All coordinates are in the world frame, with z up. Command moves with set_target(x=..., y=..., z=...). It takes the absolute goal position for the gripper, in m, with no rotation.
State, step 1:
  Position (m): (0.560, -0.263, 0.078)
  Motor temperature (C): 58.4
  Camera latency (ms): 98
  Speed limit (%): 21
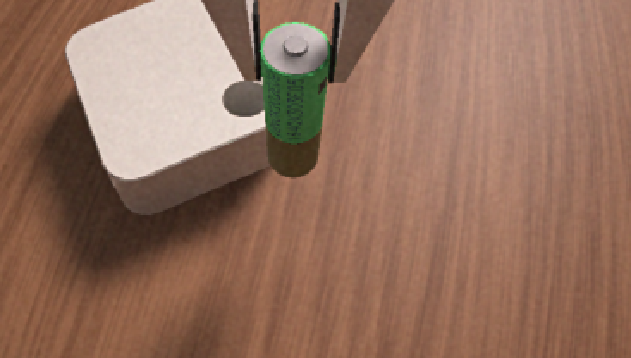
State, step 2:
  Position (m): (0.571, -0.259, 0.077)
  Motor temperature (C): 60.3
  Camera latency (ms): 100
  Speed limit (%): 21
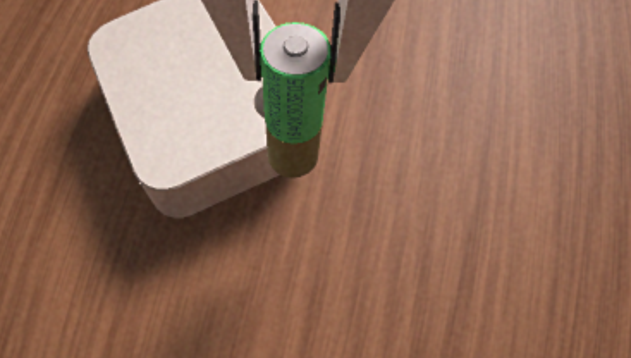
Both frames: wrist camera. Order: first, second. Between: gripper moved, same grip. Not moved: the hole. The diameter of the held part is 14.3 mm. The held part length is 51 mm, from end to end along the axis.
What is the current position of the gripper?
(0.571, -0.259, 0.077)

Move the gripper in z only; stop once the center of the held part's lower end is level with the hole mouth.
set_target(x=0.571, y=-0.259, z=0.066)

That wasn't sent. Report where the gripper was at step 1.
(0.560, -0.263, 0.078)
